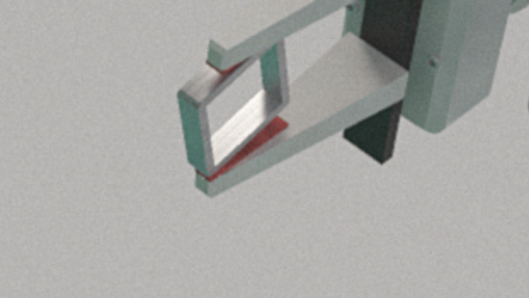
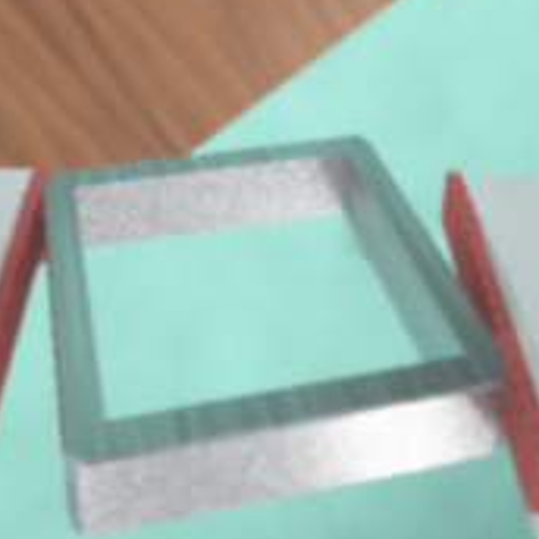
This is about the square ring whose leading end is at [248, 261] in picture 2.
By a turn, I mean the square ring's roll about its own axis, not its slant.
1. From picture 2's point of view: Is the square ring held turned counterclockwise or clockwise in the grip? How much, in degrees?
counterclockwise, 13 degrees

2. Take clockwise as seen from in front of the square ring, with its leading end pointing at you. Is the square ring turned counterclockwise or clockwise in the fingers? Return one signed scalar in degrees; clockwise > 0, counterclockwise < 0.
-13

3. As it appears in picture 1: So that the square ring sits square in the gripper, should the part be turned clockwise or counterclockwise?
clockwise

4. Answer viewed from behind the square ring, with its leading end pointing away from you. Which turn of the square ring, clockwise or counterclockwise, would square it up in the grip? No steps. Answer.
counterclockwise
